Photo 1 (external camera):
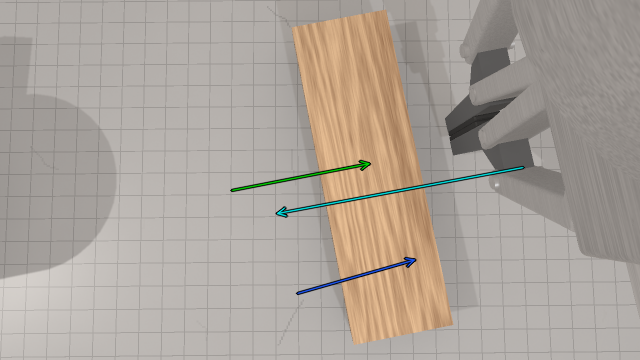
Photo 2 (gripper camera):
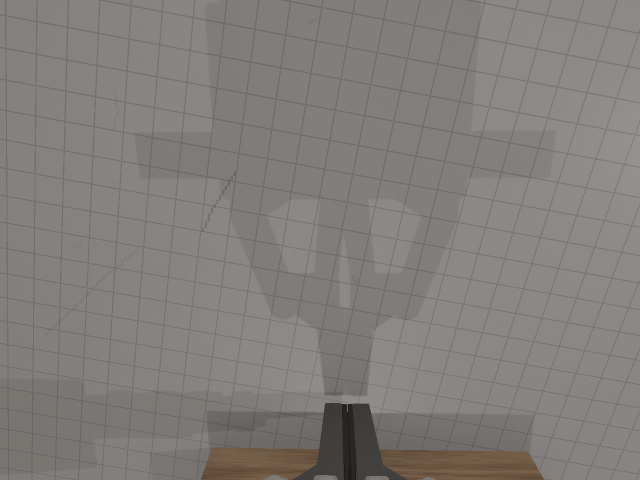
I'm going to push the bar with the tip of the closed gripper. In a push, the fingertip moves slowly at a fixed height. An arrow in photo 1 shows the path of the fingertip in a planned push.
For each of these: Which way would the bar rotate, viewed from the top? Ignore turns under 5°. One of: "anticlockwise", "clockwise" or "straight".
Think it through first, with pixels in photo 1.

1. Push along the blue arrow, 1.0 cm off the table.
Center of mass: (367, 174)
Path: (297, 293) to (414, 260)
Looking along the push, its line passes 3.9 cm right of the center of mass.
Pushing on the right turns it counterclockwise.
Answer: anticlockwise
